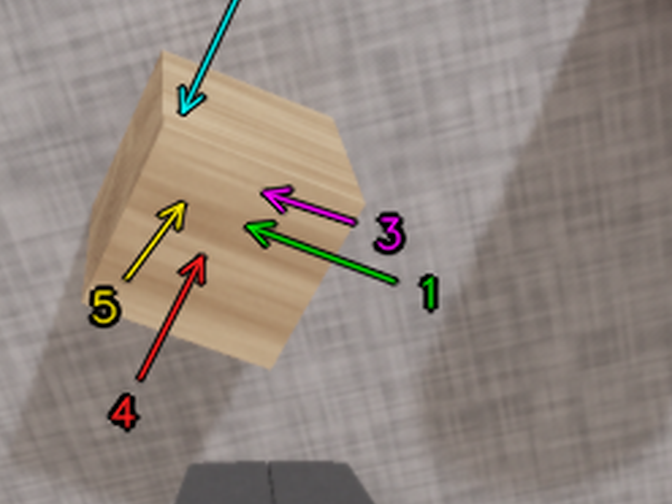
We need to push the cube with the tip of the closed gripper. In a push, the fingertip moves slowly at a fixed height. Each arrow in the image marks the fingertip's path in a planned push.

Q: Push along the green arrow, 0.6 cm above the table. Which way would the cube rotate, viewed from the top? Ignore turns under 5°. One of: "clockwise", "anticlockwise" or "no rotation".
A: clockwise
